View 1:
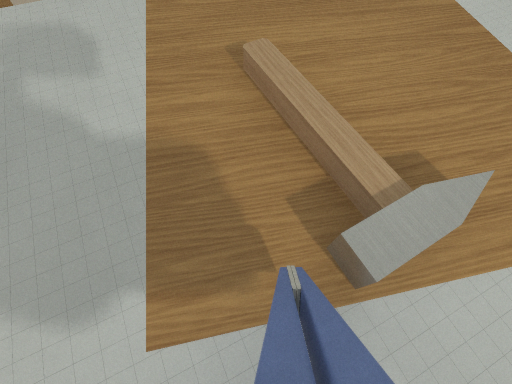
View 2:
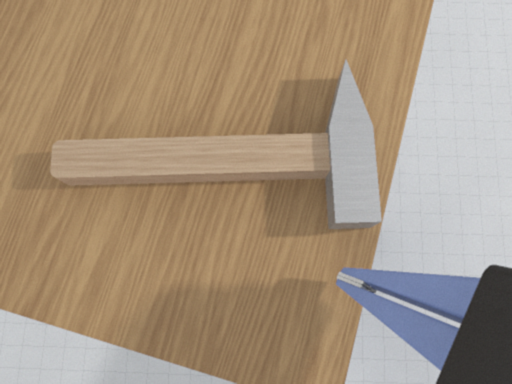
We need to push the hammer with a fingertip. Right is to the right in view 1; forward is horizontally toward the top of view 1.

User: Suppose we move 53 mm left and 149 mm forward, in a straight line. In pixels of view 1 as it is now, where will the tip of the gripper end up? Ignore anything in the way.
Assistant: (205, 68)

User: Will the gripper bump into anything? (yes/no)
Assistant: no

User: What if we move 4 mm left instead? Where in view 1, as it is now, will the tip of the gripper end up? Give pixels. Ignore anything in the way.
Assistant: (280, 278)
